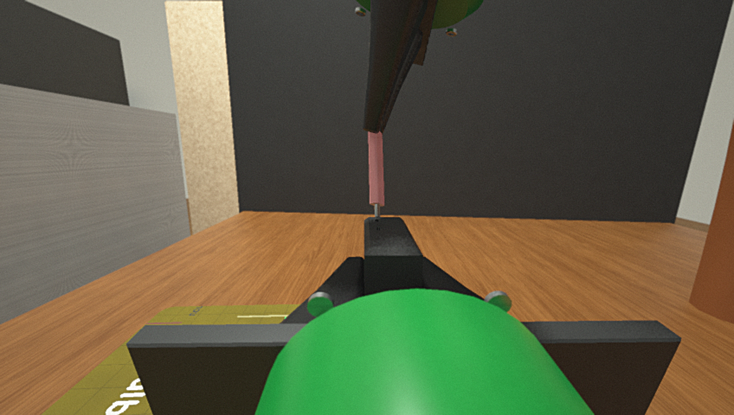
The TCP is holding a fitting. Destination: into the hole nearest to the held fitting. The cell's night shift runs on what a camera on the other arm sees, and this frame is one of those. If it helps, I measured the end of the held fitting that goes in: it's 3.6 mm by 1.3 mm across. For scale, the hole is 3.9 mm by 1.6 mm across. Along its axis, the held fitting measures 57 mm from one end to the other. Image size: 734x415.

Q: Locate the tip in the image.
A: (377, 217)

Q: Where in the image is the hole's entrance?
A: (377, 220)

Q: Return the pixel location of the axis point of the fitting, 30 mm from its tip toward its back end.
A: (375, 145)

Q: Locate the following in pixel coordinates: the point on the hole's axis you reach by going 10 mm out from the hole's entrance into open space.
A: (377, 196)

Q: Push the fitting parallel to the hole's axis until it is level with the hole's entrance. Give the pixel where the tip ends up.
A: (377, 221)

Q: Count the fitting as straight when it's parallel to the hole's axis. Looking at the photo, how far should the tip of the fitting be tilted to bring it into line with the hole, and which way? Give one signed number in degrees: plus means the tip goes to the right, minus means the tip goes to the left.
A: -2°

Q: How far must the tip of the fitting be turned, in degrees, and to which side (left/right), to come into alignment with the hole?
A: 2 degrees, left

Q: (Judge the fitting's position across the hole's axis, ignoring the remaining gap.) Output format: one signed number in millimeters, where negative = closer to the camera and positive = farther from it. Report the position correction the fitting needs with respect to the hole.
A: 2.6

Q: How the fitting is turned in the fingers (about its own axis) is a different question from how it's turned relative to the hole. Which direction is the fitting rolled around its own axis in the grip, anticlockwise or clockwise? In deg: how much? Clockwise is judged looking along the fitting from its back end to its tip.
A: Hard to tell from this view: probably between 24 degrees clockwise and 27 degrees anticlockwise. A closer look or another angle would help.

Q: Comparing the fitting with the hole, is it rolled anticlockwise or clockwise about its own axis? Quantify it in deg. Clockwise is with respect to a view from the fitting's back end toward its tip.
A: Unclear from this view: probably between 40 degrees clockwise and 11 degrees anticlockwise. I'd look again from closer, or from another side.

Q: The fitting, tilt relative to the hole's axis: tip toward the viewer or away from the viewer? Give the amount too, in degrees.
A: toward, 23 degrees

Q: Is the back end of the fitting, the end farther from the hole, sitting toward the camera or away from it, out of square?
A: Away from it

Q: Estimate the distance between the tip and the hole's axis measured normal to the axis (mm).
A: 2.6 mm
